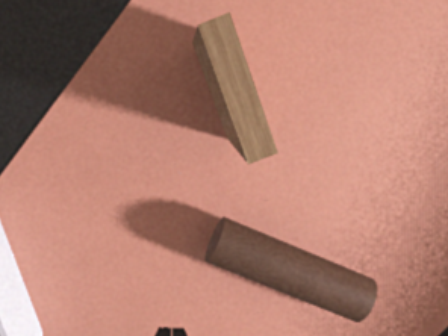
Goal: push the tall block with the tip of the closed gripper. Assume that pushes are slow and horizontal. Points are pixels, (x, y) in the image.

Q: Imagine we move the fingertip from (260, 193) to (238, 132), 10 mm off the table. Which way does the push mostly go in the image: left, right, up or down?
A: up

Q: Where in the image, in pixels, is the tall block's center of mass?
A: (228, 89)

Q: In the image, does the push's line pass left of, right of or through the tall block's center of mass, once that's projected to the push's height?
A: Through it

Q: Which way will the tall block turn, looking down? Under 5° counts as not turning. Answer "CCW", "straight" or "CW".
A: straight
